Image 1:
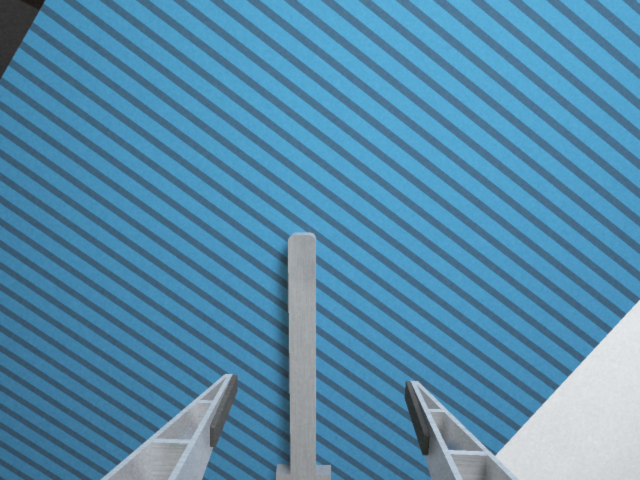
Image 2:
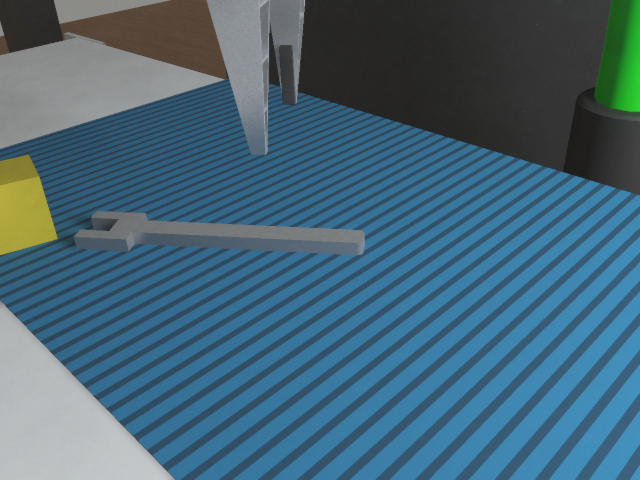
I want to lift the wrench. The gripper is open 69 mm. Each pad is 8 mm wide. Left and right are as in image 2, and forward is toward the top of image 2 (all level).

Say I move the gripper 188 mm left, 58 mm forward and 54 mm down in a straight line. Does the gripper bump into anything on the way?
Yes
